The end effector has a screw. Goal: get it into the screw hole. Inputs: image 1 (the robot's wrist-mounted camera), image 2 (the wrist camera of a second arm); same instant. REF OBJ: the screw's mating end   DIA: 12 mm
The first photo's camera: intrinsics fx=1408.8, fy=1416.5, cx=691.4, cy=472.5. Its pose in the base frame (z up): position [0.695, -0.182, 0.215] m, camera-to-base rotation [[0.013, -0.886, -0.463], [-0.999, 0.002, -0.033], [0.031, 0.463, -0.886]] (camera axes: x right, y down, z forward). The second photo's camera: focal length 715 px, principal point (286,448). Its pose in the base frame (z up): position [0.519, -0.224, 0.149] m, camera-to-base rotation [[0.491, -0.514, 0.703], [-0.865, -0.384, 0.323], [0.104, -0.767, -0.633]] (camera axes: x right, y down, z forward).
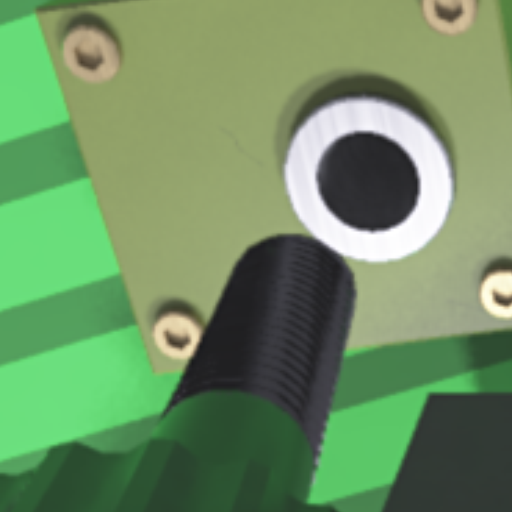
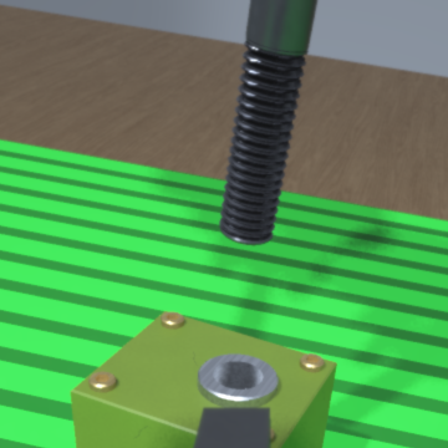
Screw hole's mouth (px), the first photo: (368,182)
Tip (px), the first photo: (295,290)
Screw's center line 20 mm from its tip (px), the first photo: (265,372)
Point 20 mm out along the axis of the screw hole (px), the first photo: (336,236)
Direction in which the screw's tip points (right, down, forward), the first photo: [-0.13, -0.45, 0.88]
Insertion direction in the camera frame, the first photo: [-0.03, -0.46, 0.89]
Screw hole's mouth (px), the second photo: (238,375)
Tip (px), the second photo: (245,233)
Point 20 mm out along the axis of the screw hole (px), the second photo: (243,302)
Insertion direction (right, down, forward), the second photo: [-0.10, 0.77, 0.63]
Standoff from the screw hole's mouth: 36.5 mm
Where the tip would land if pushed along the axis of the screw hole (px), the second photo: (235,374)
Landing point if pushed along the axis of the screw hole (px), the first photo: (362,182)
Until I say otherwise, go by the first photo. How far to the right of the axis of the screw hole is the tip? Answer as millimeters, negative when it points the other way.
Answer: -0.7
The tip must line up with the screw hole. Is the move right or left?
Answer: Right
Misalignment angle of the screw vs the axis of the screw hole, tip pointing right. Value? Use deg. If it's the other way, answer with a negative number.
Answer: -5
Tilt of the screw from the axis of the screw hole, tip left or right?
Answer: Left
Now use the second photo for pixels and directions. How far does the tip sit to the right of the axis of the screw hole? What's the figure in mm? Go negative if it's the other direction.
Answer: -0.6
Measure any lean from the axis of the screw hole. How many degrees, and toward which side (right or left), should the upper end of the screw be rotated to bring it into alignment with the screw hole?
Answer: 5° to the left
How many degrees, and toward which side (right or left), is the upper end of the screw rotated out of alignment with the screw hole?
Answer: 5° to the right
